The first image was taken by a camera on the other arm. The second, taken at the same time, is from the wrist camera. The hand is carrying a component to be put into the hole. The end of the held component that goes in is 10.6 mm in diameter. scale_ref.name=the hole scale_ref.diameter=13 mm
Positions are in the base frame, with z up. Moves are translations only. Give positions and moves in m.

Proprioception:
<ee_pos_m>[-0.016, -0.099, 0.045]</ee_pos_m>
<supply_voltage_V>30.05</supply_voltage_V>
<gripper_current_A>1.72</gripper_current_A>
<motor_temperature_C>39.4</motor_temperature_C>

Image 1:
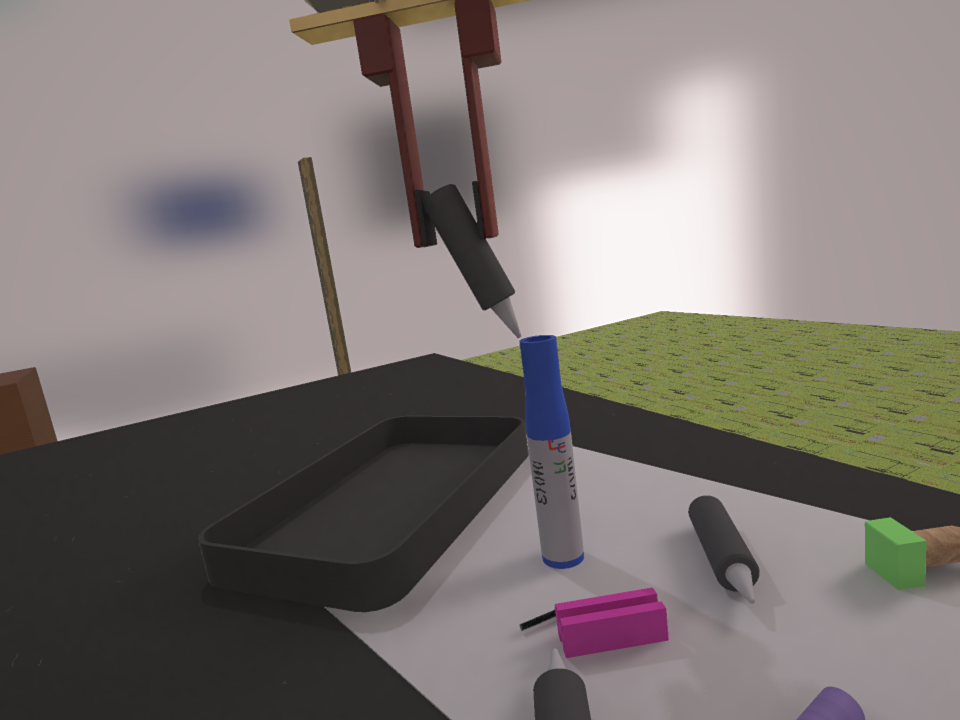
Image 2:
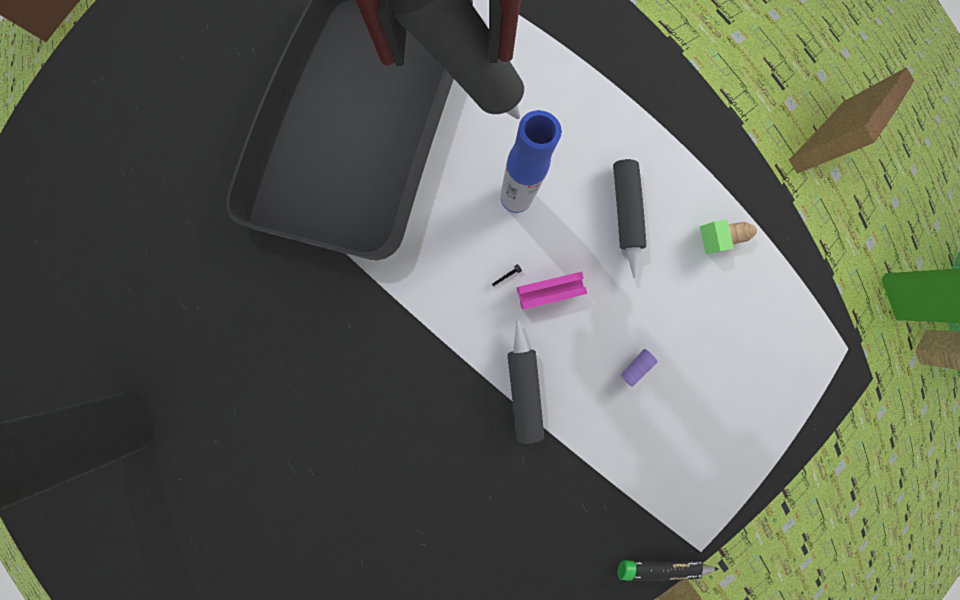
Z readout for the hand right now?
0.045
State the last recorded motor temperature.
39.4 C
